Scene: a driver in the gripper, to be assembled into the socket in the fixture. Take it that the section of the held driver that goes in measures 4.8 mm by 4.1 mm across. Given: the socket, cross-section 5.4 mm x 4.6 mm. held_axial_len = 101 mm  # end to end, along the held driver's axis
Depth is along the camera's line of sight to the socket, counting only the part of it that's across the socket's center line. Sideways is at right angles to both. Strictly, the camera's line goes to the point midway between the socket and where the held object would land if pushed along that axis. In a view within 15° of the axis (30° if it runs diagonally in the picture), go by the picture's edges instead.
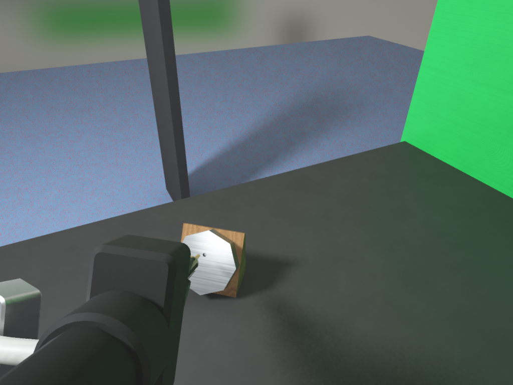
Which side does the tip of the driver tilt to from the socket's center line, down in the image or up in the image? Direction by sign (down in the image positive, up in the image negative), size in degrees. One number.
-5
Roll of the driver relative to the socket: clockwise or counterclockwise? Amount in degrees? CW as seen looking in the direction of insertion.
Can't tell exactly from this view: probably between 57 degrees clockwise and 9 degrees counterclockwise. I'd look again from closer, or from another side.
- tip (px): [198, 255]
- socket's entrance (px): [204, 254]
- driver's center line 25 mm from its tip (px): [194, 260]
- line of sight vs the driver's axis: 17 degrees
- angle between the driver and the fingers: 0 degrees
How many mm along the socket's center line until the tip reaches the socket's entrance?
Can't tell exactly at this size: about 0 to 38 mm. A closer look would help.
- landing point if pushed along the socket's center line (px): [203, 252]
